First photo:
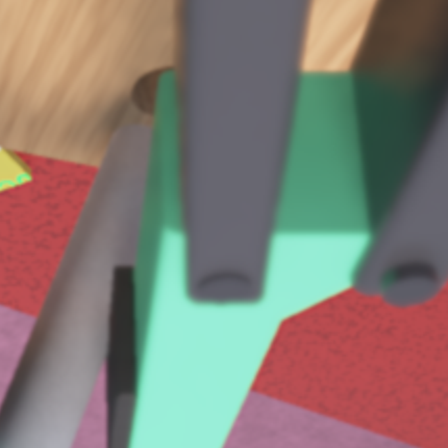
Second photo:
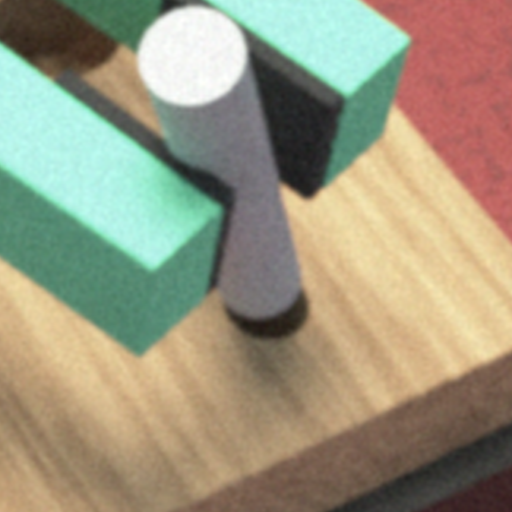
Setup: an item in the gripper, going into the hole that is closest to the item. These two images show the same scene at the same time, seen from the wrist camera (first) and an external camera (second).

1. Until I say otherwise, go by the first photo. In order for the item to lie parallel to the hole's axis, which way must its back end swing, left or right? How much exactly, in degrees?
Right, 20°
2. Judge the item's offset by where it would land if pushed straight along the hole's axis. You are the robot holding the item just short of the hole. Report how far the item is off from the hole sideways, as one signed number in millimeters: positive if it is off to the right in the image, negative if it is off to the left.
-3.2 mm
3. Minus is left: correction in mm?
3.2 mm
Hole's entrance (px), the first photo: (168, 92)
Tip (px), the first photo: (146, 150)
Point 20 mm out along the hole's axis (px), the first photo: (174, 224)
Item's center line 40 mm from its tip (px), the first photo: (37, 419)
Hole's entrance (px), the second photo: (266, 303)
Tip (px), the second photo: (258, 277)
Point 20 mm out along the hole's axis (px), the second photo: (290, 203)
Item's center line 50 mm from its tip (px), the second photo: (207, 108)
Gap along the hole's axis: 9.0 mm
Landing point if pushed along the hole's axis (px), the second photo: (248, 320)
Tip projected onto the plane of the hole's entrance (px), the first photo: (144, 93)
